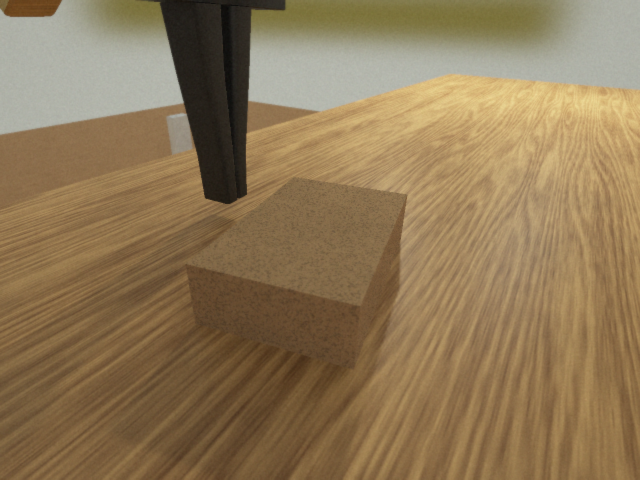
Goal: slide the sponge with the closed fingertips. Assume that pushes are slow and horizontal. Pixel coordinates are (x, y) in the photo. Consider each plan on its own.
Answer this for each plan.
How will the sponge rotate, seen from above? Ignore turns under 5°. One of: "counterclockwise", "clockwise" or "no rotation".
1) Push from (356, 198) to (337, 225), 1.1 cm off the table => no rotation
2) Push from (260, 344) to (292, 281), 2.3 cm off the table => no rotation
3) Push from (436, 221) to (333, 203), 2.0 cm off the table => counterclockwise
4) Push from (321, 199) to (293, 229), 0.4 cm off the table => counterclockwise
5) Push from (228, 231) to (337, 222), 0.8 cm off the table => clockwise
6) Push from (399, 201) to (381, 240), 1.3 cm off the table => clockwise
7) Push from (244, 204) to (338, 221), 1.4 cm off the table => clockwise
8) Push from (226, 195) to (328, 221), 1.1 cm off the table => clockwise
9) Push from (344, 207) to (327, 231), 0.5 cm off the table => no rotation
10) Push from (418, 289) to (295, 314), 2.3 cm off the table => clockwise
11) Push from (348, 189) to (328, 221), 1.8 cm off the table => no rotation
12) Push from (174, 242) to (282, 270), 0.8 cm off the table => counterclockwise
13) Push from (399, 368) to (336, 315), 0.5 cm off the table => clockwise
